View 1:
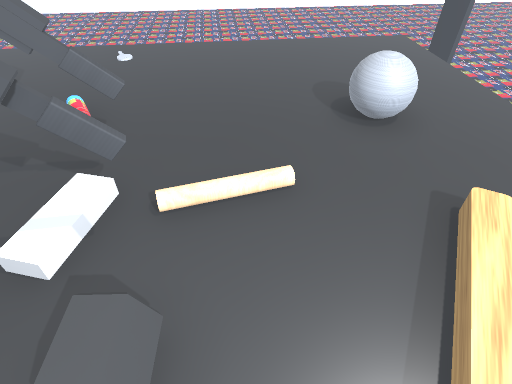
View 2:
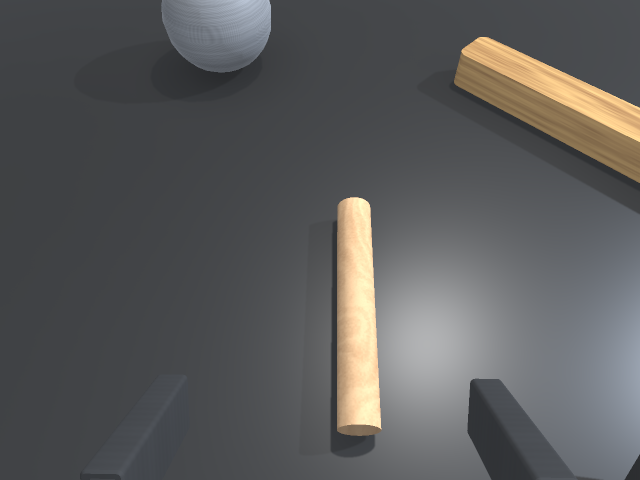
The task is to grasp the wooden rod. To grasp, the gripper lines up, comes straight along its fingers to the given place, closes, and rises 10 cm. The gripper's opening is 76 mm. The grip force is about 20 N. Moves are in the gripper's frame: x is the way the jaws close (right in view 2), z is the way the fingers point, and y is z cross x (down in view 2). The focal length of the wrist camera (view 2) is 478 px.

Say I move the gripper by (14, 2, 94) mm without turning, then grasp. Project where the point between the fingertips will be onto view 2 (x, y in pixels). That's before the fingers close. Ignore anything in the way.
(359, 306)

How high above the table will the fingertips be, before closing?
14 mm

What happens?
It's held firmly, and lifts cleanly.
